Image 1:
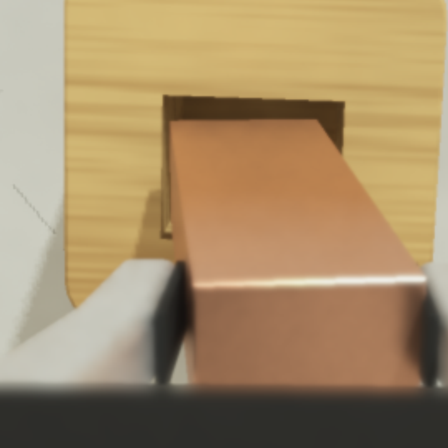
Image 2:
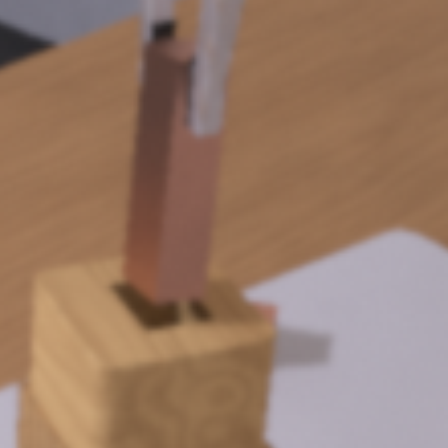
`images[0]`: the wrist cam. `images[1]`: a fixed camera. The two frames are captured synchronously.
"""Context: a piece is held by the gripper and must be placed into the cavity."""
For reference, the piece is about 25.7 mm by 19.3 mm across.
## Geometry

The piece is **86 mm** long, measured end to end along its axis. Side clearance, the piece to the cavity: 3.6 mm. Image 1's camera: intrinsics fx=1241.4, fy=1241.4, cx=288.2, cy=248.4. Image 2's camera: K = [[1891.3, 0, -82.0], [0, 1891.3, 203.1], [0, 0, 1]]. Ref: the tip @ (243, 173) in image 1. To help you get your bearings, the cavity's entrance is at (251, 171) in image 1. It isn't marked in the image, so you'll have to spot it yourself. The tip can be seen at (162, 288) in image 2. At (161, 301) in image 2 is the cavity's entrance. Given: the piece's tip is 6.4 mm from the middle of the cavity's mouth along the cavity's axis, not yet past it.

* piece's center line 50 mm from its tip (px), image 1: (274, 261)
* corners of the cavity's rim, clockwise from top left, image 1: (162, 94), (345, 101), (338, 245), (160, 239)
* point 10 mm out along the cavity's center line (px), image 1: (249, 179)
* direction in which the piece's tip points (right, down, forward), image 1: [-0.12, -0.30, 0.95]
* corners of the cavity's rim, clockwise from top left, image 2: (107, 284), (175, 273), (216, 319), (146, 331)
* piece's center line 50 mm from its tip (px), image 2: (176, 151)
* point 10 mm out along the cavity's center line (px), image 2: (163, 277)
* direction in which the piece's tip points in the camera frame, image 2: [-0.05, 0.94, 0.33]
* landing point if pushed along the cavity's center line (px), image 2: (161, 303)
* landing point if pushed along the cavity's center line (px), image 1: (244, 168)
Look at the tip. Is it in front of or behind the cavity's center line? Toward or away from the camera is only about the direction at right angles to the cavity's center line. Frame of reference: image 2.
in front
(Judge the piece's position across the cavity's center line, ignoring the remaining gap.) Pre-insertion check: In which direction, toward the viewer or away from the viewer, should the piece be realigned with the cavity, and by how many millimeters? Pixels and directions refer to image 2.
Away from the viewer, 1 mm
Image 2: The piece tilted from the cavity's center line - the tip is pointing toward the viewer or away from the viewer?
toward
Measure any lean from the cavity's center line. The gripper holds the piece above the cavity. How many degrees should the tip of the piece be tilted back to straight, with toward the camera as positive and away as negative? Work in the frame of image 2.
-9°
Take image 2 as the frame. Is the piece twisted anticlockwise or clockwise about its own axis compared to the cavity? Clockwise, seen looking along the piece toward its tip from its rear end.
anticlockwise
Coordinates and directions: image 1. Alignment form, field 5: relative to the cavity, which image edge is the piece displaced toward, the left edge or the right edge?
Left edge
